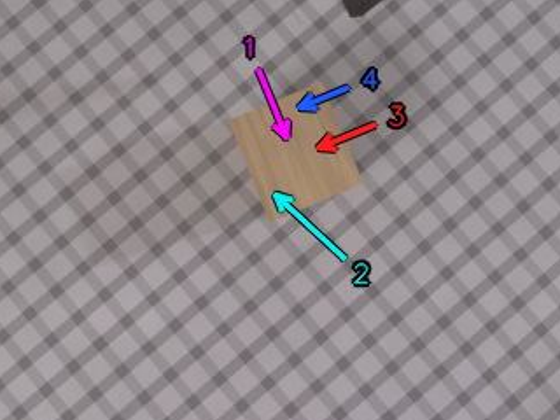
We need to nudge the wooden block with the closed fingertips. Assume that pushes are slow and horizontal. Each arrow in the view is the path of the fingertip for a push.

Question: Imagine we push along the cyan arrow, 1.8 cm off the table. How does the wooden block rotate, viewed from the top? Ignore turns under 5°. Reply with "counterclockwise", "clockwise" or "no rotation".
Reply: clockwise
